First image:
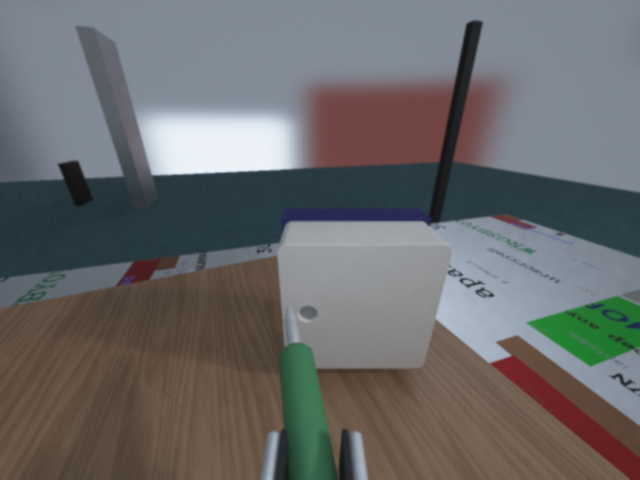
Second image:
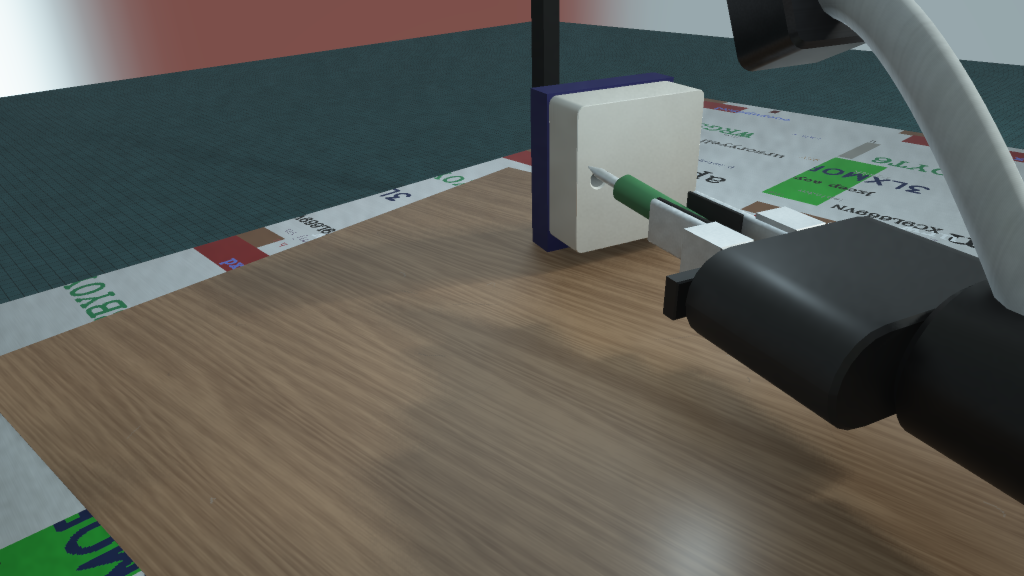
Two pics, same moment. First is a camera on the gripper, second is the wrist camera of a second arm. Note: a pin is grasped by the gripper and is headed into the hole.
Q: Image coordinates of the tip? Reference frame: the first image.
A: (288, 304)

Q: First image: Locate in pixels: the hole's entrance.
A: (307, 314)

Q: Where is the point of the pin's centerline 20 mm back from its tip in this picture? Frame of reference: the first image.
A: (295, 351)

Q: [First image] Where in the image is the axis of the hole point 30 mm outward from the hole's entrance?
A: (304, 380)

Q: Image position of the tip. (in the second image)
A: (588, 166)

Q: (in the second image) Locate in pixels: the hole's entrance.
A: (598, 179)

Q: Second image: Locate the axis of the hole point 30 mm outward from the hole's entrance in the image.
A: (638, 199)

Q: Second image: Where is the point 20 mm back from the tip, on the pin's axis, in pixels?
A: (621, 186)

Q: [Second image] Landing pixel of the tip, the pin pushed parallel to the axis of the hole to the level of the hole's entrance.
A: (584, 164)

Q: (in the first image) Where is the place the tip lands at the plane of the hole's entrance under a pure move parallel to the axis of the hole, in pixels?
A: (289, 299)

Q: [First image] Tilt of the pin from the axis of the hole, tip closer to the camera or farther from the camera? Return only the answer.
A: Closer

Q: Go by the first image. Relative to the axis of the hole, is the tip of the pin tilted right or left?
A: Left

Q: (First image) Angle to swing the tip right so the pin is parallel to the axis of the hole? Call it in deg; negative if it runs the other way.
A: 13

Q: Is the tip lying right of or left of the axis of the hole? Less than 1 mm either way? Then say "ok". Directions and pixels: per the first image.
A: Left

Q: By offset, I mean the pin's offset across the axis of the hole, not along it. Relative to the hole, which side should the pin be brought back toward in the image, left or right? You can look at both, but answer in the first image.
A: Right

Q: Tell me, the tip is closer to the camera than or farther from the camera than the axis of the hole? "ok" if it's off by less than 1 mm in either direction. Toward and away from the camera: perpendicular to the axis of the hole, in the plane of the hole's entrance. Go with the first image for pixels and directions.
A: Closer
